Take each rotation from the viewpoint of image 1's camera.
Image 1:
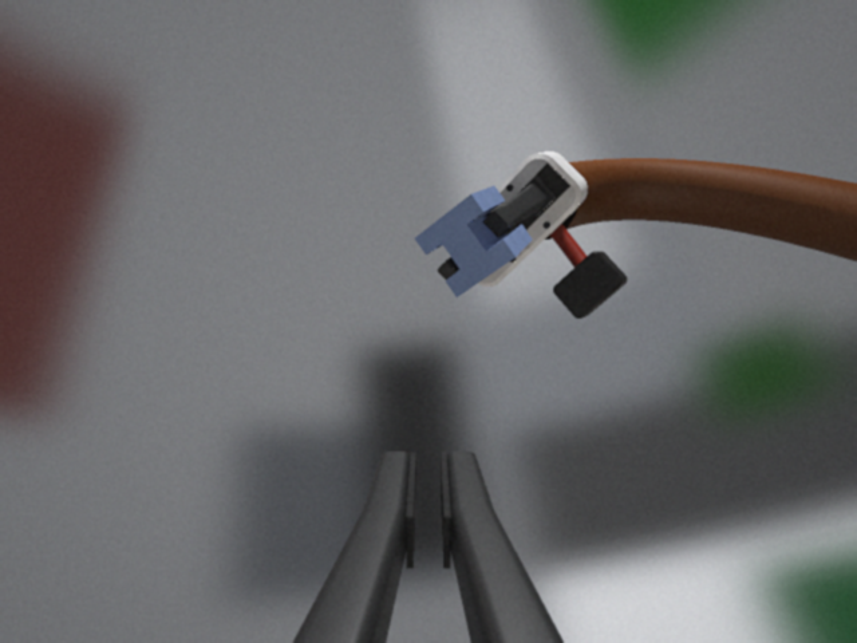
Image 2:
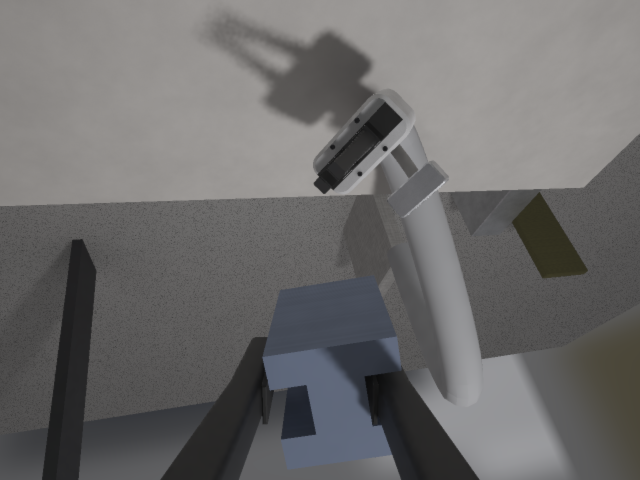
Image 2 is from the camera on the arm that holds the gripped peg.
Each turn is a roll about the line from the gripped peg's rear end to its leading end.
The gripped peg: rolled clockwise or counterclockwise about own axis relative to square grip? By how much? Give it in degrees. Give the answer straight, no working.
clockwise, 10°
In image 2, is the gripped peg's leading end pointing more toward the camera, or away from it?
away
